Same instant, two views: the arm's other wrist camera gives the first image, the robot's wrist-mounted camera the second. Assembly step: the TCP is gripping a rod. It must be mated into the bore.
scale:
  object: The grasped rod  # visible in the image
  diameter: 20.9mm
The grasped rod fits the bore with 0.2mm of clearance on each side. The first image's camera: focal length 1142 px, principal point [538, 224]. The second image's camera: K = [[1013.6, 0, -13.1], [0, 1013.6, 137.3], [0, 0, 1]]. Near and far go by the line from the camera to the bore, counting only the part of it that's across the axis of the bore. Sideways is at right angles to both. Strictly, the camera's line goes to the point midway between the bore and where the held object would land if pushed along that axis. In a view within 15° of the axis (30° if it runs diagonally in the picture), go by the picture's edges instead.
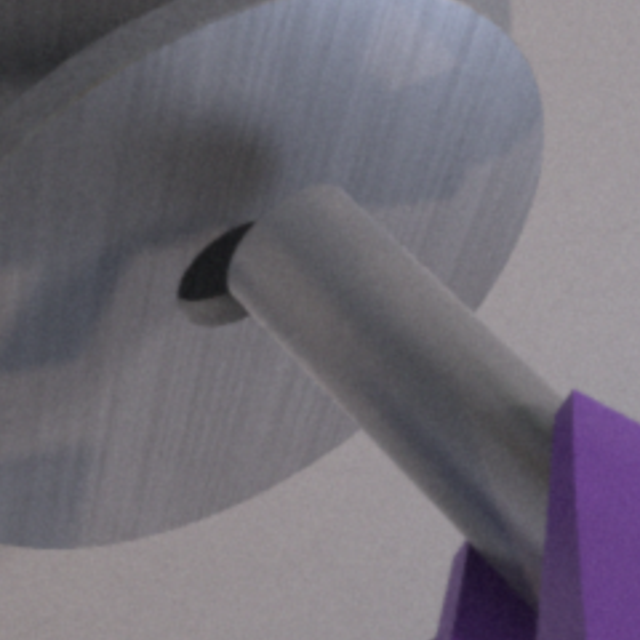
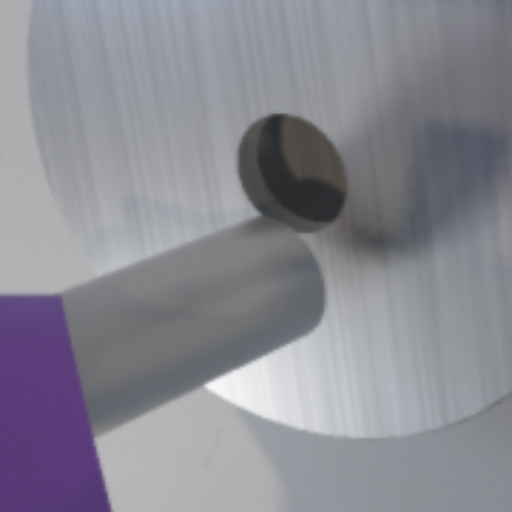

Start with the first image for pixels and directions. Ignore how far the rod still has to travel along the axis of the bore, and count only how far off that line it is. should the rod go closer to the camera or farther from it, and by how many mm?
farther from the camera, 12.4 mm
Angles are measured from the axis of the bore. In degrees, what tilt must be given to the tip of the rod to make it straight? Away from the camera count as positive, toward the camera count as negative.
+6.5°
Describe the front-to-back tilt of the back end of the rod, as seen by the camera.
Leaning away from the camera
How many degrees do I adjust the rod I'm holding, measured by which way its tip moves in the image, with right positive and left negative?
5.0°
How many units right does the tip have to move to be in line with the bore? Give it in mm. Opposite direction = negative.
-8.0
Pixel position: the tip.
[290, 243]
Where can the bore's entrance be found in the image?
[242, 273]
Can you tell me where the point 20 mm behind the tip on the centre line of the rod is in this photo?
[383, 336]
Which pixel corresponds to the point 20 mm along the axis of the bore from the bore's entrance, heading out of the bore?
[311, 362]
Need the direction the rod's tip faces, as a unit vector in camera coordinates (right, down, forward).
[-0.70, -0.61, 0.36]
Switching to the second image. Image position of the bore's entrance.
[289, 174]
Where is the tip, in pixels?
[274, 277]
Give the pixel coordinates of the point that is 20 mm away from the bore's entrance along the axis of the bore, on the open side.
[217, 211]
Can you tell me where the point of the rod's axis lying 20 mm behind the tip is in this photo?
[185, 316]
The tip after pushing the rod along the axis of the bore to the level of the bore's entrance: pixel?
[308, 256]
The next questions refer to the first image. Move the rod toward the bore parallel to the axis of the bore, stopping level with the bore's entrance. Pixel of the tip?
[253, 200]
